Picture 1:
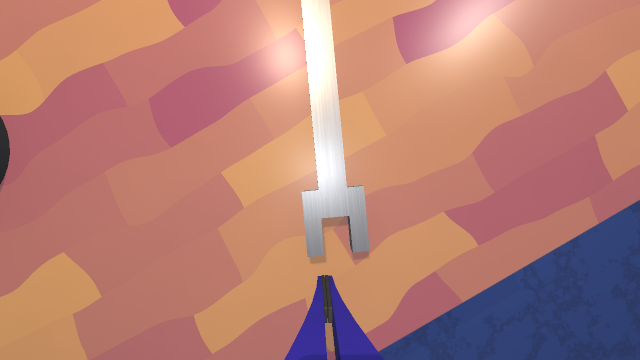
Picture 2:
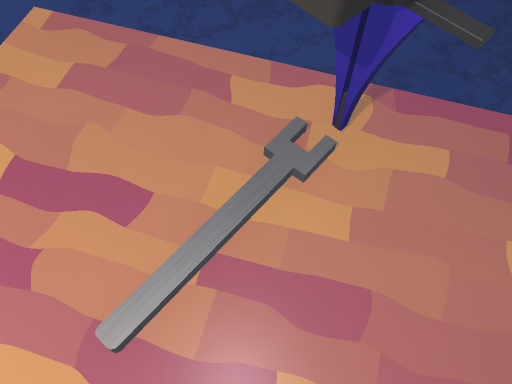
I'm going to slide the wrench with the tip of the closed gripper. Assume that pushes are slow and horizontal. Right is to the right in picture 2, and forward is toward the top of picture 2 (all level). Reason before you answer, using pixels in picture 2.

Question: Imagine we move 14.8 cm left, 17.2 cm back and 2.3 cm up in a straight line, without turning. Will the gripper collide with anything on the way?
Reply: Path of the gripper's tip: [339, 126] to [111, 337]
Height above the table: 0.5 cm to 2.9 cm
After 1.5 cm, a finger hits the wrench at [330, 138].
Answer: Yes.
